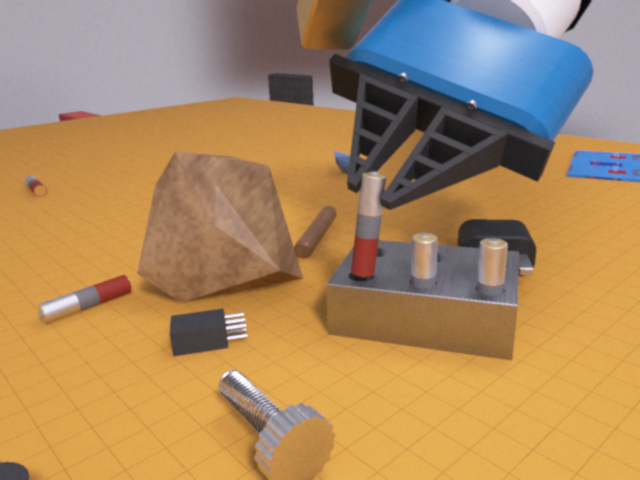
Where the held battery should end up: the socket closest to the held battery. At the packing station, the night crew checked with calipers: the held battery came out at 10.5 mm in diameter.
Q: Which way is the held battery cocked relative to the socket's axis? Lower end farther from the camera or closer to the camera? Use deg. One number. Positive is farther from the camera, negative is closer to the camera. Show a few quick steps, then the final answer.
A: If it were straight, the held battery would be seen about 65° from end-on
It's seen about 70° from end-on
Its top leans 70 - 65 = 5° farther from the camera, so its lower end points closer to the camera
=> -5
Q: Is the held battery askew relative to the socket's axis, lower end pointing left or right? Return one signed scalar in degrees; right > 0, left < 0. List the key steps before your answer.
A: Lower end at [362, 272]
30 mm back along its center line: [370, 207]
If it were straight, that would be at [361, 208]
The difference has a component of 8.9 px right
At about 2.36 px/mm, that's 8.9 / 2.36 = 3.8 mm
Its top leans asin(3.8 / 30) = 7° that way, so its lower end points left
=> -7
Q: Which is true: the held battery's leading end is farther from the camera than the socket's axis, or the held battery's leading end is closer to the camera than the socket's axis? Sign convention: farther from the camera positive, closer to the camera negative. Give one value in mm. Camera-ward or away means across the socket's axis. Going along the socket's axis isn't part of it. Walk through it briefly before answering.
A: Lower end at [362, 272], socket at [361, 275]
Gap along the axis ≈ 0.8 mm
Pushed straight in, it lands at [362, 274]
Its miss has a component of 1.2 px farther from the camera
Scale that way ≈ 0.97 px/mm
Offset = 1.2 / 0.97 = 1.2 mm
=> 1.2
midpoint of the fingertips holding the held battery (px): [368, 195]
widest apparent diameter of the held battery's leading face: 23 px
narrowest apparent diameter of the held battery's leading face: 8 px
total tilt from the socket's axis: 8°
